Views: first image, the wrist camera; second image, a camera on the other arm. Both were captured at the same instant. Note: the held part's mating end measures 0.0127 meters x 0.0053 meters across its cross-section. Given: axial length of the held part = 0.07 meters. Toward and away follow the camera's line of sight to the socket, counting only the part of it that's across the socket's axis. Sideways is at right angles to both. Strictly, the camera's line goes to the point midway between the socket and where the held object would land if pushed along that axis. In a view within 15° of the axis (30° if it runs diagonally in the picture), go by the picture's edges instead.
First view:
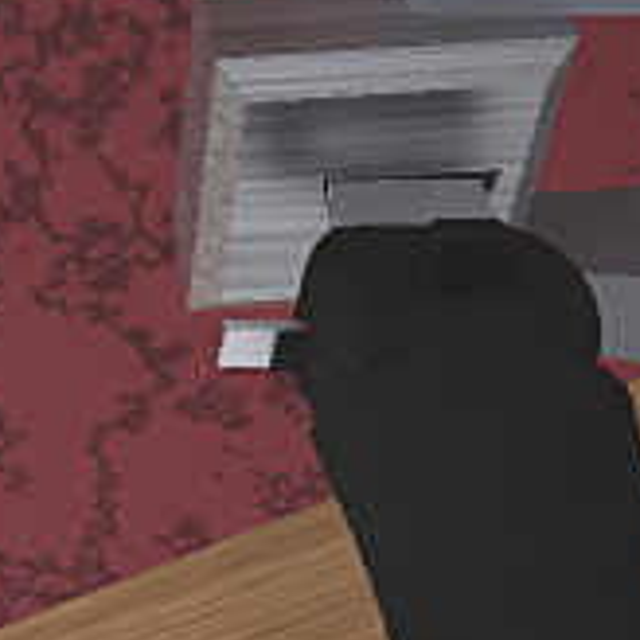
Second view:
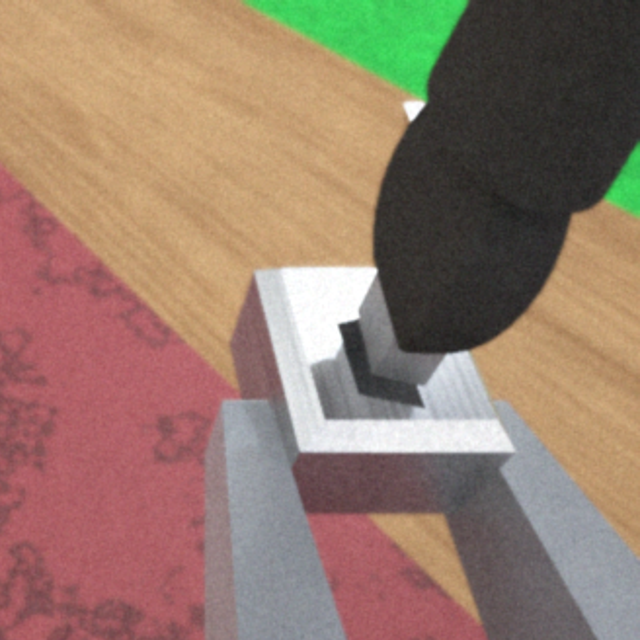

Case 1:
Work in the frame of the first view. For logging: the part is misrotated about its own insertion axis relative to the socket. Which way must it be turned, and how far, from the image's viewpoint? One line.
counterclockwise 3 degrees
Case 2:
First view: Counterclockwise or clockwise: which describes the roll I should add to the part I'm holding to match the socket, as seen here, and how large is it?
Counterclockwise, 3°.
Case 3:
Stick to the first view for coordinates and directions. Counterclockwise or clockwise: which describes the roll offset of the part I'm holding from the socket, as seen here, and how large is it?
Clockwise, 3°.
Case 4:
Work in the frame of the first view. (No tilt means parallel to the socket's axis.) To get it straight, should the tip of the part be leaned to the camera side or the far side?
Lean it 2° to the far side.
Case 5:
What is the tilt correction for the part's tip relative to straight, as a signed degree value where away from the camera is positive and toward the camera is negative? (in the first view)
+2°
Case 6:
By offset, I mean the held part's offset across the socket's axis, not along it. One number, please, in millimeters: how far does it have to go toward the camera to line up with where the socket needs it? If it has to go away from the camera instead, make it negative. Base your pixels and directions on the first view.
-2 mm
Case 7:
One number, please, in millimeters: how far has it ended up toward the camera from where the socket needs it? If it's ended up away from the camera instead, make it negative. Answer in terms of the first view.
+2 mm
